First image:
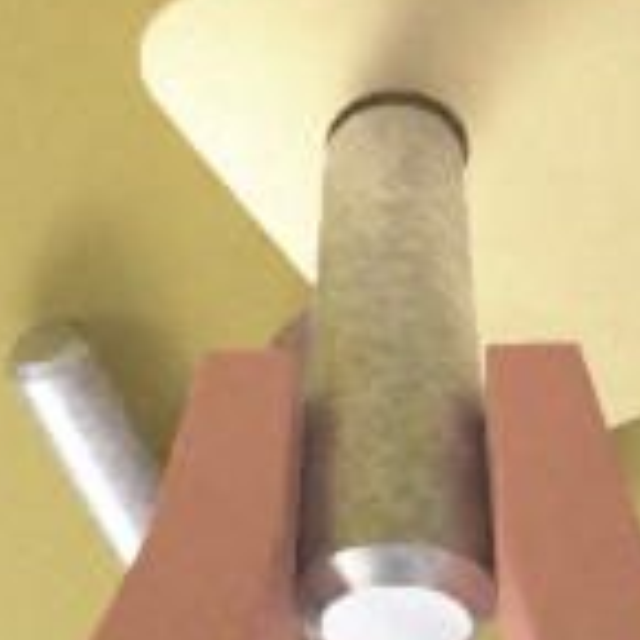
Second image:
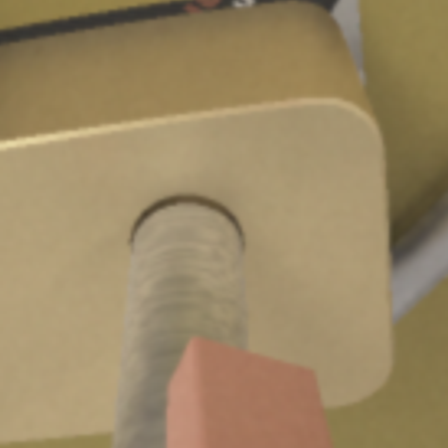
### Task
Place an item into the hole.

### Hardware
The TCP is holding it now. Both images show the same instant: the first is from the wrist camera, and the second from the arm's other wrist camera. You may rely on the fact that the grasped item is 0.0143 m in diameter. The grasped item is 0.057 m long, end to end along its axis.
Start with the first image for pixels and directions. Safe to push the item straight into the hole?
Yes. It's lined up and straight, so guide it straight in.
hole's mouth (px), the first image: (396, 151)
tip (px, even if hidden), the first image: (393, 152)
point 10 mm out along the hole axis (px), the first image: (396, 209)
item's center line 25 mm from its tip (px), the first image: (394, 315)
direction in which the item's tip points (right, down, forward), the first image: [-0.03, -0.59, 0.81]
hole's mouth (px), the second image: (187, 244)
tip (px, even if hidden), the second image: (187, 243)
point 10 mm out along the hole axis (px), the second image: (185, 288)
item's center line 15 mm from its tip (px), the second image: (186, 313)
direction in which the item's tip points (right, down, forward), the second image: [-0.03, -0.59, 0.81]
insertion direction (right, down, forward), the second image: [-0.03, -0.58, 0.81]
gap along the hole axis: 0.2 mm
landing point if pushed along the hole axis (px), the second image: (187, 242)
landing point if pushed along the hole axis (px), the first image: (393, 151)
